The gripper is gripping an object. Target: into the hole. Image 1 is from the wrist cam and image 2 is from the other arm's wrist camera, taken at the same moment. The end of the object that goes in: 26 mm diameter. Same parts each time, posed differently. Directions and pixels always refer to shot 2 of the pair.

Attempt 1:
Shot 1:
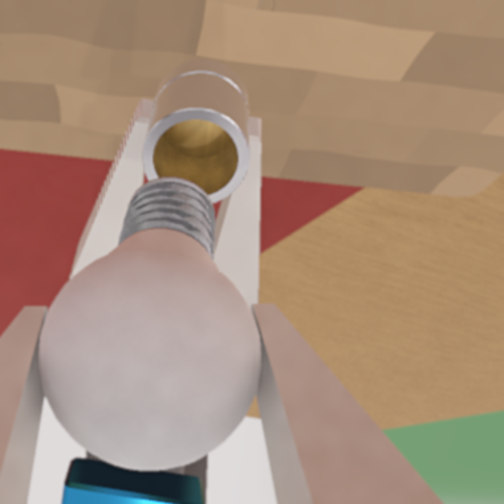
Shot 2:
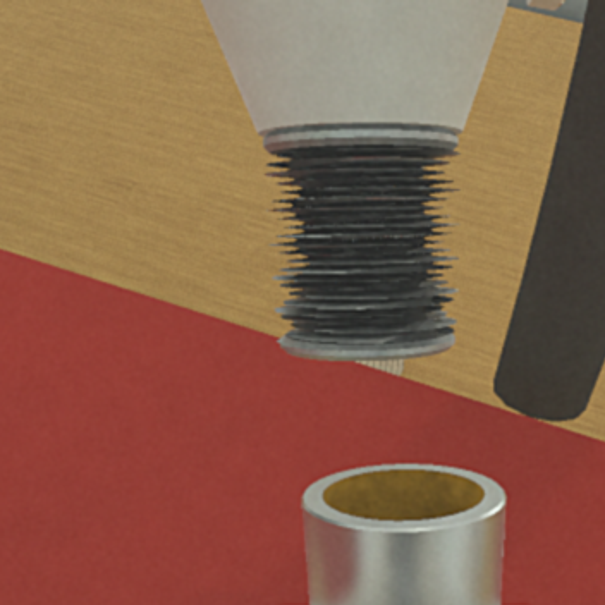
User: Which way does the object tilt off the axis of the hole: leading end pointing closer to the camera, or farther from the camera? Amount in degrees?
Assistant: 0°

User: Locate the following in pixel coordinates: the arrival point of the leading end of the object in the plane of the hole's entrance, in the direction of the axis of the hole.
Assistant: [373, 503]

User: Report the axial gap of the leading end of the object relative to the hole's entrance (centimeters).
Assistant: 2.35 cm

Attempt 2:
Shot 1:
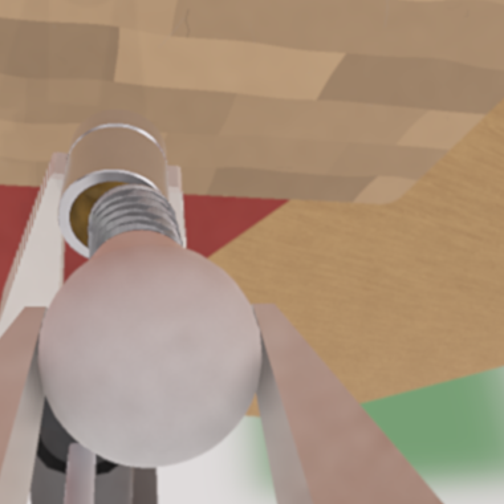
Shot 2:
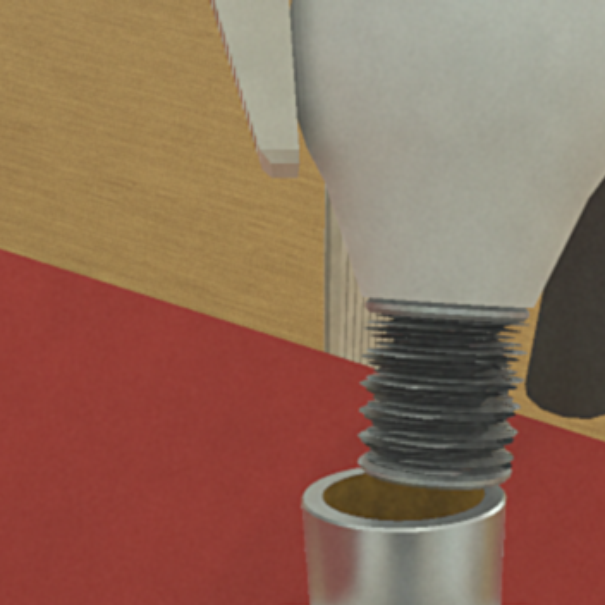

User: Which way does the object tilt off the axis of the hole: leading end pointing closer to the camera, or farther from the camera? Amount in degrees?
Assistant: Closer, 4°

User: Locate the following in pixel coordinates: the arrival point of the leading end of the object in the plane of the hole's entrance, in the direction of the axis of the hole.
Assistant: [434, 488]

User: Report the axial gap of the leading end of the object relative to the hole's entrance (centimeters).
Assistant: 0.27 cm

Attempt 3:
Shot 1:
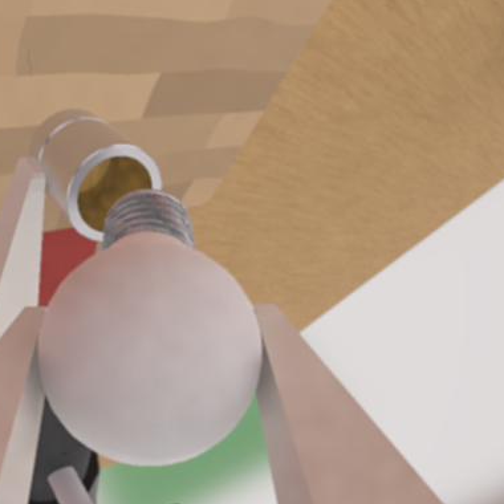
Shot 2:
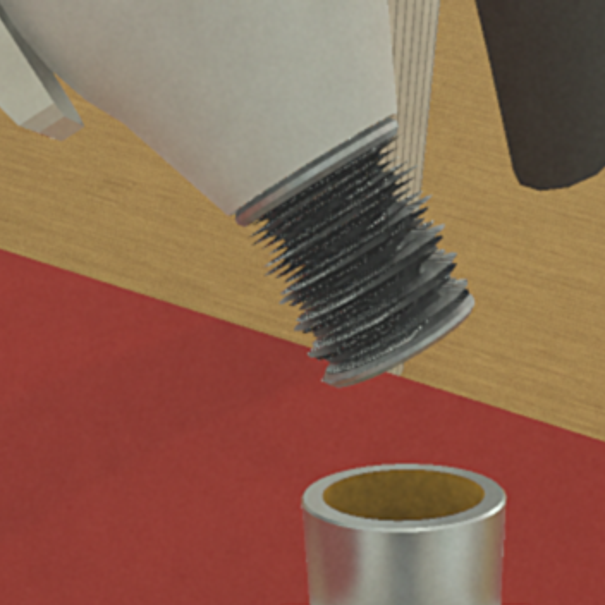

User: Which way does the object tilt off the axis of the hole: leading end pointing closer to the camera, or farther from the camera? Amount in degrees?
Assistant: Farther, 4°

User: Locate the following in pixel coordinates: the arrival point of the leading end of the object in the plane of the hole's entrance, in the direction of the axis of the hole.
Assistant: [402, 492]

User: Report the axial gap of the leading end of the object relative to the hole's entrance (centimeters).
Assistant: 2.30 cm
